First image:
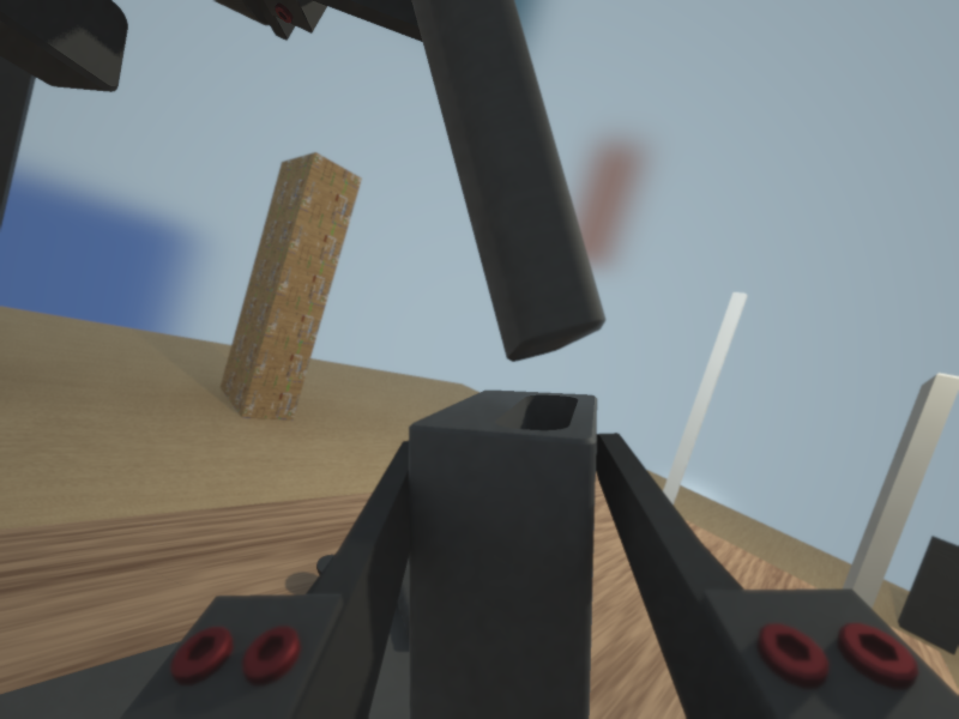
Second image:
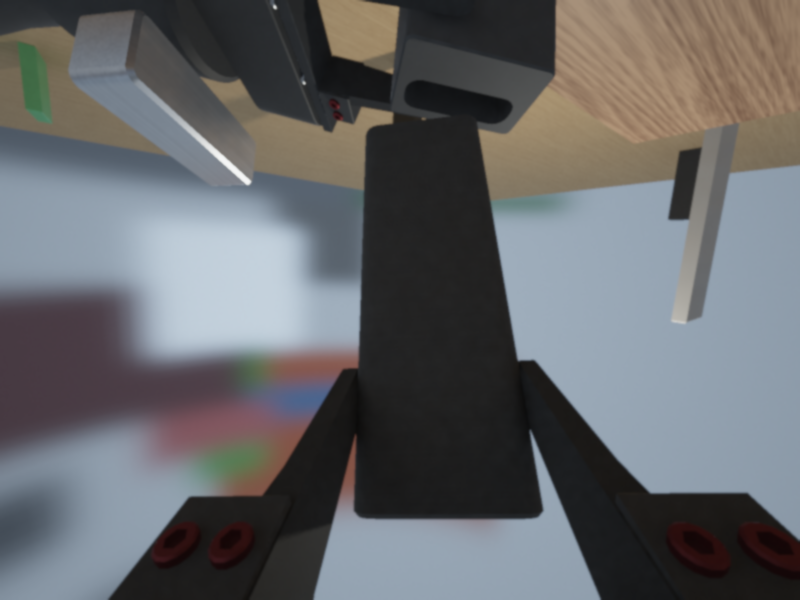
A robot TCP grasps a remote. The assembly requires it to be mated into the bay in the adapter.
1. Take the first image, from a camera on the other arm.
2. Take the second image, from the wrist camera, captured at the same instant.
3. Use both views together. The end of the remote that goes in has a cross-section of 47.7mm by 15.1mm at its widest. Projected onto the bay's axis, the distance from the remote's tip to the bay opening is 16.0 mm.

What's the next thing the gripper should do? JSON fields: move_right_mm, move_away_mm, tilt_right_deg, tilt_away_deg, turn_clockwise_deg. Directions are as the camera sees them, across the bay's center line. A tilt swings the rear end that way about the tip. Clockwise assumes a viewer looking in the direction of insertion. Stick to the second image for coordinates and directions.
{"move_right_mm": 15.4, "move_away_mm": 1.4, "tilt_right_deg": -7, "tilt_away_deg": 15, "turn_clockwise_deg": 18}
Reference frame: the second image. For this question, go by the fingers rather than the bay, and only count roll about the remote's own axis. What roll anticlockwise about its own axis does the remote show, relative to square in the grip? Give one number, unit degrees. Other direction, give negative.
0
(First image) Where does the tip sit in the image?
(546, 349)
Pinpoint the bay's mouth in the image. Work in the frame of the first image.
(543, 408)
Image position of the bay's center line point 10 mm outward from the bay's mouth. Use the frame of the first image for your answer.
(543, 370)
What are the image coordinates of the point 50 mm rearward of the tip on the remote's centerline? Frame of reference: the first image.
(489, 138)
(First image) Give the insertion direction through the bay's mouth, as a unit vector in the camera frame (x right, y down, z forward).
[-0.01, 1.00, 0.06]
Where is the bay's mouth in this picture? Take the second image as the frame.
(458, 103)
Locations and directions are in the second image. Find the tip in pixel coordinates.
(420, 133)
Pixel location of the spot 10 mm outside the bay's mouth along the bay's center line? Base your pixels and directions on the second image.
(457, 124)
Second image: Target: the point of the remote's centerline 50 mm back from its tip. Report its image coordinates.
(427, 229)
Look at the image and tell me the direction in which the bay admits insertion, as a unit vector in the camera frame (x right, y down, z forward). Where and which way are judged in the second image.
[0.08, -0.99, 0.14]
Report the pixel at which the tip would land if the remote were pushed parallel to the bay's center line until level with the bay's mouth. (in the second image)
(423, 100)
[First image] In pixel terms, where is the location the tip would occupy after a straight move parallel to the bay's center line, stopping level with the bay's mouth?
(545, 421)
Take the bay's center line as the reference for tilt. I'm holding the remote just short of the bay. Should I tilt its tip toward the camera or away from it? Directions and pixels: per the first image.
Away from the camera.
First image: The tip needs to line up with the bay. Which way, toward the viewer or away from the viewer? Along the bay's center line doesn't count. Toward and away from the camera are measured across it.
away
